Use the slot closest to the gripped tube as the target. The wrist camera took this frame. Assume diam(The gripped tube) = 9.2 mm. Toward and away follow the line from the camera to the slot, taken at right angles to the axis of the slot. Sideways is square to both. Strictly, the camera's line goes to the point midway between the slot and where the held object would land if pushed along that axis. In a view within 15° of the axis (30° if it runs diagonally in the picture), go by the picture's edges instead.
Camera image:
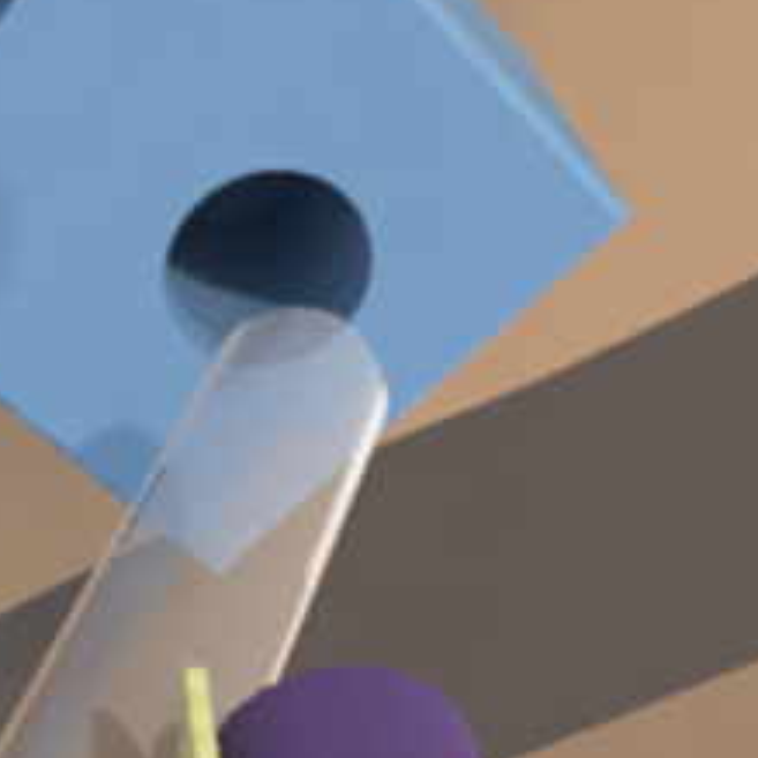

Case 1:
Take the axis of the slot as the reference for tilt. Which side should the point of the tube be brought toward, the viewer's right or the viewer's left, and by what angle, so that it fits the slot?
The viewer's left, 21°
